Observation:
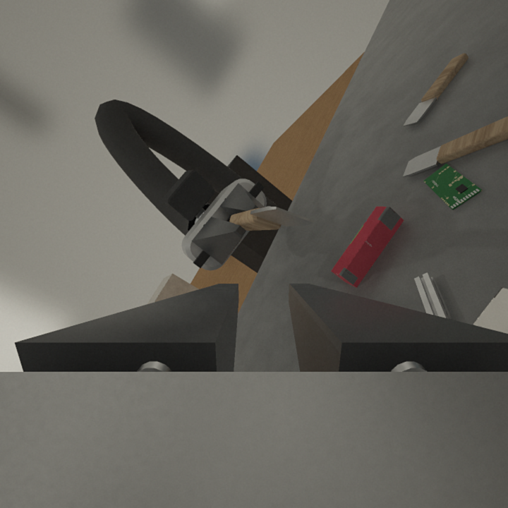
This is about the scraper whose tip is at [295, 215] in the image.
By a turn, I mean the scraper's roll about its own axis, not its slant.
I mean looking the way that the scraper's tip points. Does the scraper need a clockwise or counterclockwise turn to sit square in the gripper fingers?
counterclockwise
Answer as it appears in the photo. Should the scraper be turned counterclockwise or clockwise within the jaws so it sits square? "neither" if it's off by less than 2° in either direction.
clockwise
